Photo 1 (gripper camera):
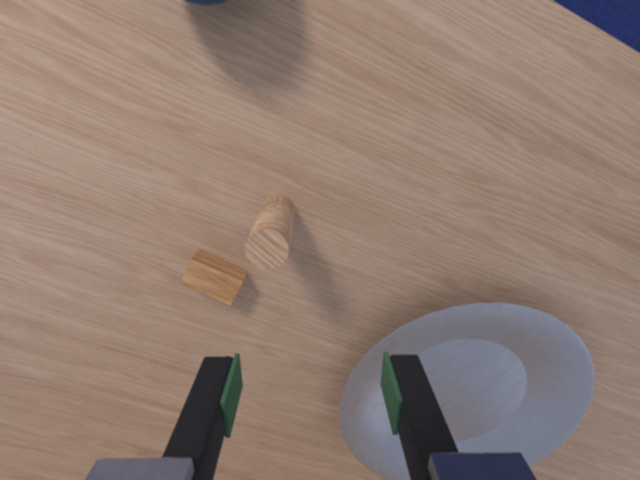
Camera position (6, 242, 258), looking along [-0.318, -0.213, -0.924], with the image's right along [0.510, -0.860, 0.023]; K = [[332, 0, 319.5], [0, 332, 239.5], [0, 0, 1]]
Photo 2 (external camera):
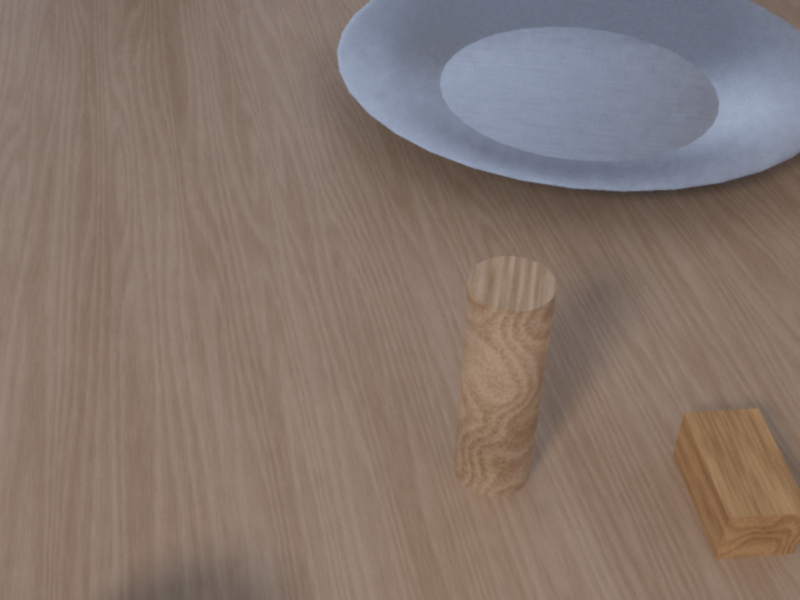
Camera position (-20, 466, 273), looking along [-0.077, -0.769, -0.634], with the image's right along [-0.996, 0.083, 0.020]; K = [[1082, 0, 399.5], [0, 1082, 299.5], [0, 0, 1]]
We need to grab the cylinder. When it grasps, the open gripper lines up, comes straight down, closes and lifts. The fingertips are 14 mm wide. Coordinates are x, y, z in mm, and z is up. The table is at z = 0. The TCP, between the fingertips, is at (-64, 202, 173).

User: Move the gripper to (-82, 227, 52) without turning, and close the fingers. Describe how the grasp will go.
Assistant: It's held firmly, and lifts cleanly.

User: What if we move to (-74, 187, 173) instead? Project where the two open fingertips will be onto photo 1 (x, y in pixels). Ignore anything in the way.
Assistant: (268, 406) and (400, 405)

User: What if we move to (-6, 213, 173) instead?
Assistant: (297, 203) and (470, 204)

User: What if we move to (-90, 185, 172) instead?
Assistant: (254, 432) and (379, 430)

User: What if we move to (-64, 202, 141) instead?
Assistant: (256, 312) and (366, 311)

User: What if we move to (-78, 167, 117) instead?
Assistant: (312, 332) and (400, 332)

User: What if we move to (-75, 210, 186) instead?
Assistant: (191, 416) and (345, 414)

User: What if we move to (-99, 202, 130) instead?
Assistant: (227, 350) and (323, 350)

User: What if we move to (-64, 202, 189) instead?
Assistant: (231, 408) and (391, 406)
